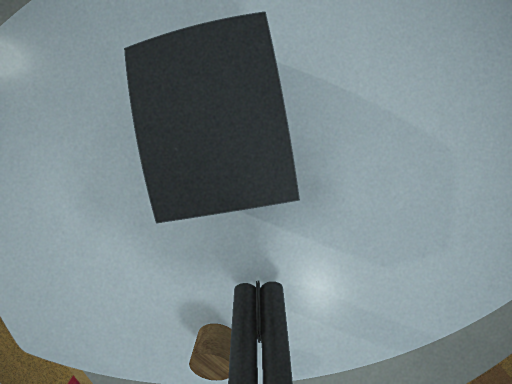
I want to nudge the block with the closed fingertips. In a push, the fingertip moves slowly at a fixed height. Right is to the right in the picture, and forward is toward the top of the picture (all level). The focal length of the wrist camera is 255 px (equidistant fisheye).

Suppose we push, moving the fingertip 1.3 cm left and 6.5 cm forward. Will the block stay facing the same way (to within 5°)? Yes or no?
Yes

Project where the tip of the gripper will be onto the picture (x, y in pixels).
[231, 170]

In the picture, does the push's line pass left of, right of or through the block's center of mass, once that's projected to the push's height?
Through it

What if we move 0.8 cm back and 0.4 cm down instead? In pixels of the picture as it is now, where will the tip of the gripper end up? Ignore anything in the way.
[258, 295]
